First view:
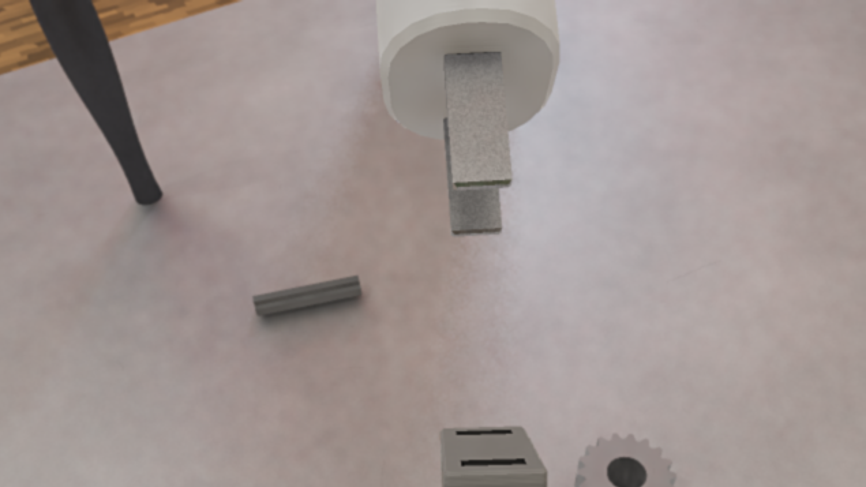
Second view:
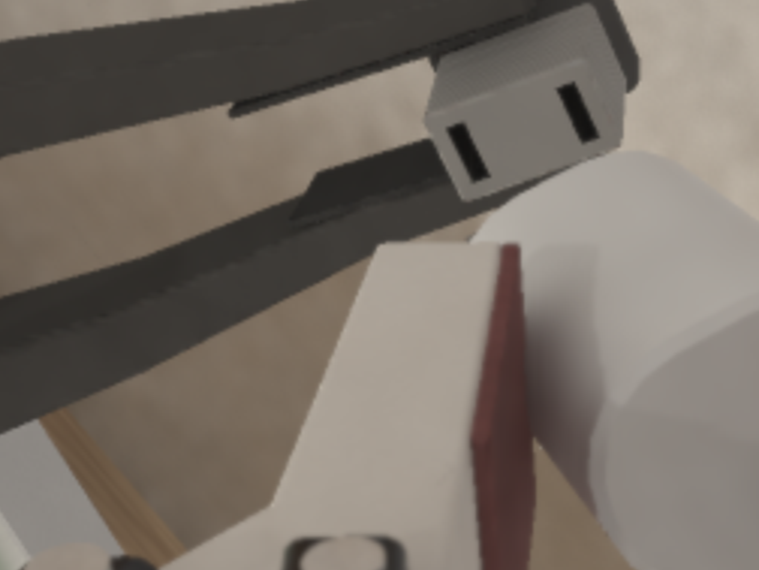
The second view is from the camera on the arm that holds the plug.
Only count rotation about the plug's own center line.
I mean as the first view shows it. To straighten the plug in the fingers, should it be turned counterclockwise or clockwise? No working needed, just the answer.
counterclockwise

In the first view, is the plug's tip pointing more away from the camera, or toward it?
toward

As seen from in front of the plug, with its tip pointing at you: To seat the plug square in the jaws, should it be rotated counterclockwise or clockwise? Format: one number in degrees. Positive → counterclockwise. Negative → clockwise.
22

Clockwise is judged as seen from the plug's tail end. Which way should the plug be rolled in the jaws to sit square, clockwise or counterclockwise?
clockwise

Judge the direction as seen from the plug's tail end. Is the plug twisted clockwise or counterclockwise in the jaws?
counterclockwise
